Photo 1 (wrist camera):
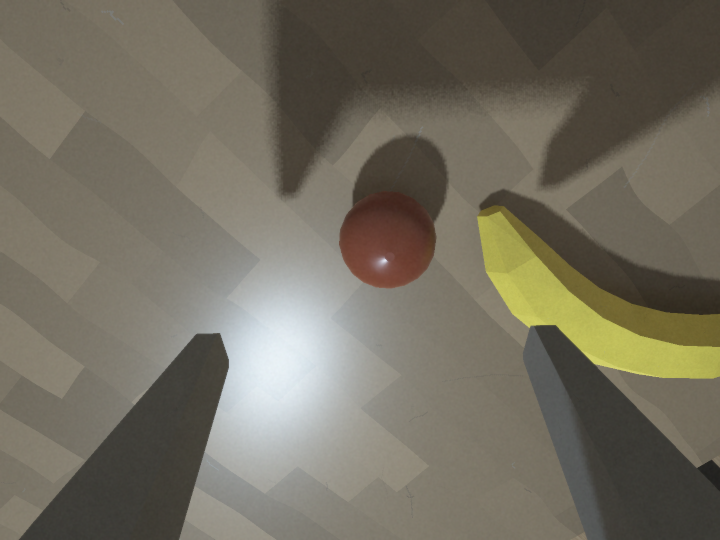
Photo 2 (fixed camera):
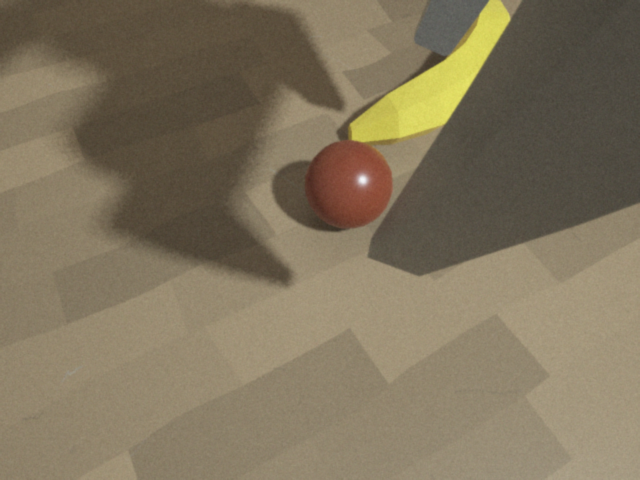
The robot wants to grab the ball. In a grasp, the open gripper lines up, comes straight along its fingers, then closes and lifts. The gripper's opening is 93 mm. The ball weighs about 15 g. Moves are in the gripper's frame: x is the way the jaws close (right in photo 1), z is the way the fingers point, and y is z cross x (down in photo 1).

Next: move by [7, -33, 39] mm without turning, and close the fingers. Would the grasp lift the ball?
No.
